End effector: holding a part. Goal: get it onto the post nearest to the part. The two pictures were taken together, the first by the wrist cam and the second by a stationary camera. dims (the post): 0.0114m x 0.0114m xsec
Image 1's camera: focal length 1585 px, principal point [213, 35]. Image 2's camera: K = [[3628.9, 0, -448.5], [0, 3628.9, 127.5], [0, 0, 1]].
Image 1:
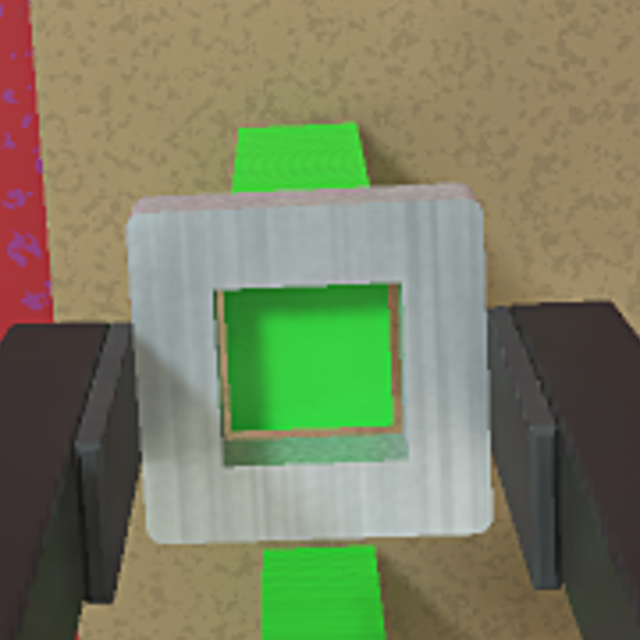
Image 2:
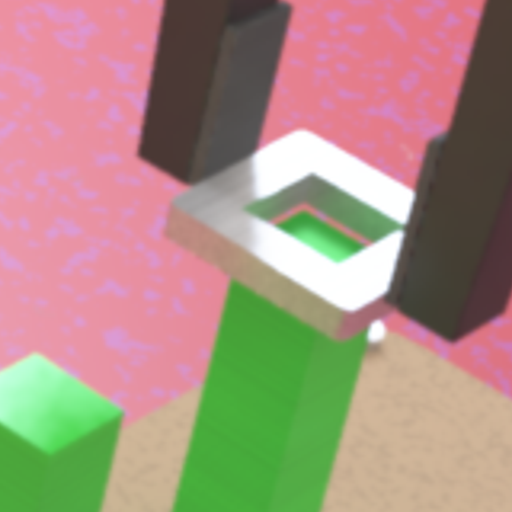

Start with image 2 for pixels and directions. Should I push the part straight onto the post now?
Yes. It's lined up and straight, so push it straight on.
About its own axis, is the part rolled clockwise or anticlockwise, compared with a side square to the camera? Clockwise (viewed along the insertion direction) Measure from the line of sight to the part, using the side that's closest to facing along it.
clockwise
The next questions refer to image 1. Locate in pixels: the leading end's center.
[310, 352]
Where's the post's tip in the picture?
[308, 351]
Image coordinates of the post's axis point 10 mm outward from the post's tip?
[310, 409]
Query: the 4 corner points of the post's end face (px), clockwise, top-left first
[222, 276], [386, 269], [393, 425], [231, 431]
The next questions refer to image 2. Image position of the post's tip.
[314, 251]
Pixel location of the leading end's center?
[316, 251]
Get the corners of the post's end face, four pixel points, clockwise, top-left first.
[238, 243], [303, 208], [391, 259], [326, 296]
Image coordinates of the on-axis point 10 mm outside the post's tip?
[335, 172]
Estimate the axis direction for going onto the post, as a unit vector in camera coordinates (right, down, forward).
[-0.10, 0.83, 0.54]
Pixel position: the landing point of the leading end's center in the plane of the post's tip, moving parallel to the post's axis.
[315, 252]
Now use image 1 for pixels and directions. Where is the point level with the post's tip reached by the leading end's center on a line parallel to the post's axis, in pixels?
[310, 351]
